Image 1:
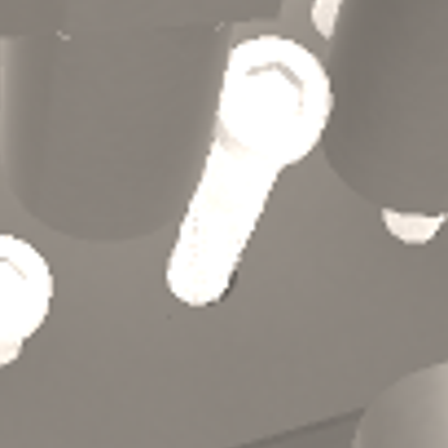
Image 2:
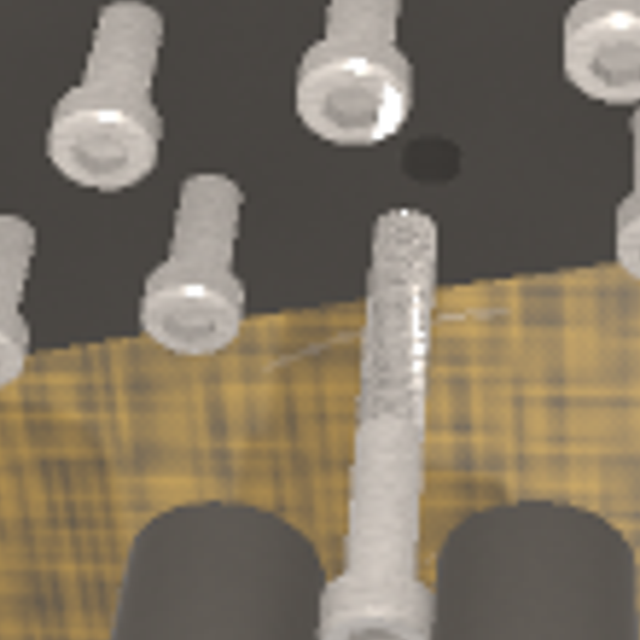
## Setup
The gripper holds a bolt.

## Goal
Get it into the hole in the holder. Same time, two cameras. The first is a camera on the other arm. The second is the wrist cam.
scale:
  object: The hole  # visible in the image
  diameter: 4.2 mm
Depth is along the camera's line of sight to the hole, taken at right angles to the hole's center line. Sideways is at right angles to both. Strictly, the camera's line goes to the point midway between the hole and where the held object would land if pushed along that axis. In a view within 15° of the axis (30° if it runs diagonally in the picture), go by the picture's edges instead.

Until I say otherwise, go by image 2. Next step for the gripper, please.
Shift the bolt 1.3 mm right and 1.7 mm closer to the camera. Then push it straight in.
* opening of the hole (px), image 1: (206, 272)
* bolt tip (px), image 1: (196, 275)
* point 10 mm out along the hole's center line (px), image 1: (227, 223)
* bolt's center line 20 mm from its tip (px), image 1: (242, 166)
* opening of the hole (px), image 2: (431, 160)
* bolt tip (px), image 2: (405, 229)
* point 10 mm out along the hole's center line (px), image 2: (423, 274)
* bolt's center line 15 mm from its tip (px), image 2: (391, 414)
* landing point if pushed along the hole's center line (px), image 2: (410, 178)
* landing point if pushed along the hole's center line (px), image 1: (187, 297)
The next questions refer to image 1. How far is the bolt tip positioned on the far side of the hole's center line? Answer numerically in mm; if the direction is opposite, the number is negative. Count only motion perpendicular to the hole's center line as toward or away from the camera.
-2.1
